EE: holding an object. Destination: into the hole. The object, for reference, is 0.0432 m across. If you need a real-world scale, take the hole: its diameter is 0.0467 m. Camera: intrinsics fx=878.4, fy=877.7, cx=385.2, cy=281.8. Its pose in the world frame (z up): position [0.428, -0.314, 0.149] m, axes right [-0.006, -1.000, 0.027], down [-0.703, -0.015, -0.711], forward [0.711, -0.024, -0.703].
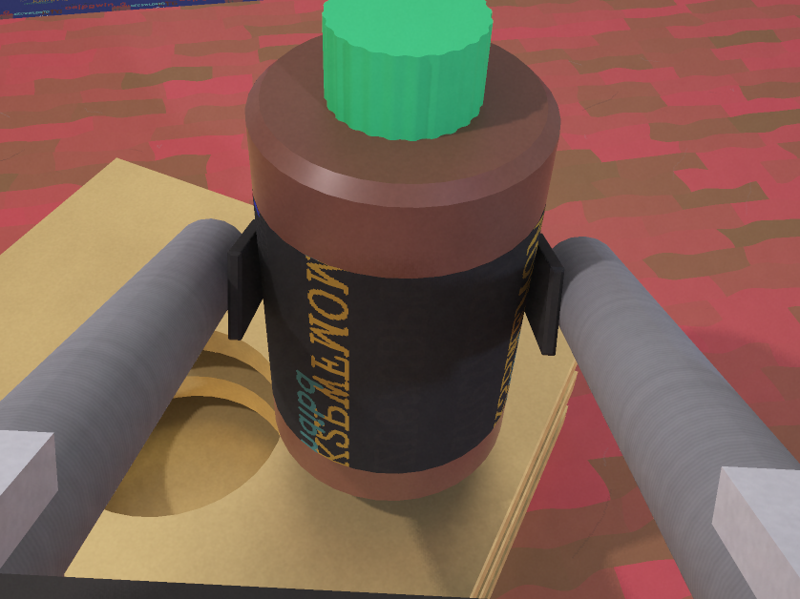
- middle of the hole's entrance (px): [168, 413]
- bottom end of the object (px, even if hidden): [388, 407]
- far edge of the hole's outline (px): [169, 328]
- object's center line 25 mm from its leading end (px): [392, 318]
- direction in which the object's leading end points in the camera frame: [-0.03, 0.71, 0.70]
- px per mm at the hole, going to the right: 5.1
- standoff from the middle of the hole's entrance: 8.3 mm
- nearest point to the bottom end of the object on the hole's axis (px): [162, 387]
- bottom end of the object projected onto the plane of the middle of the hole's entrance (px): [387, 432]
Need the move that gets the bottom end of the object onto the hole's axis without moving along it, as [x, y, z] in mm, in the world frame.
[4.2, 43.8, 0.0]
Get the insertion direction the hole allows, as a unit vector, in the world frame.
[0.00, 0.00, -1.00]
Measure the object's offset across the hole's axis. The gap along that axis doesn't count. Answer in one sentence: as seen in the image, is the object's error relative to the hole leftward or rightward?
Its error is rightward.
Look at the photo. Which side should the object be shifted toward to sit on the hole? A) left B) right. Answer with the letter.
A
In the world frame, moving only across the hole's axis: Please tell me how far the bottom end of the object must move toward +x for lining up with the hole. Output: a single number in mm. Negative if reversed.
4.2
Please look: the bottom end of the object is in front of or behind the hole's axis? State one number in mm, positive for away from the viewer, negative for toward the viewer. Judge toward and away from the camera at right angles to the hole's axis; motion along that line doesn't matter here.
-11.1
